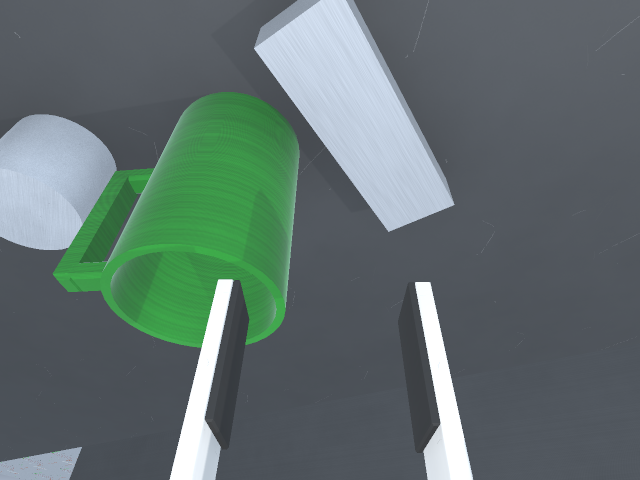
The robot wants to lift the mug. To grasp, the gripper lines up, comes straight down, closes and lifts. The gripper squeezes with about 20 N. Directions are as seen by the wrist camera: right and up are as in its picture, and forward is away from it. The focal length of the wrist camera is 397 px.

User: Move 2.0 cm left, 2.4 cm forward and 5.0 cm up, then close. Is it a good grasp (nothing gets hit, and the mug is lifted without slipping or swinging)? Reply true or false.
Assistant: false

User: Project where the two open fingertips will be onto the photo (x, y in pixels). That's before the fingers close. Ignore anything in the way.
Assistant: [203, 154] and [335, 156]

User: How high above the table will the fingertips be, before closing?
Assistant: 6.7 cm

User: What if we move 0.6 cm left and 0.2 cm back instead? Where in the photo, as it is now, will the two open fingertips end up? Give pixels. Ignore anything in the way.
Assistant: [225, 301] and [385, 303]

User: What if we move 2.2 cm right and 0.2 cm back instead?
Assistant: [317, 301] and [477, 303]
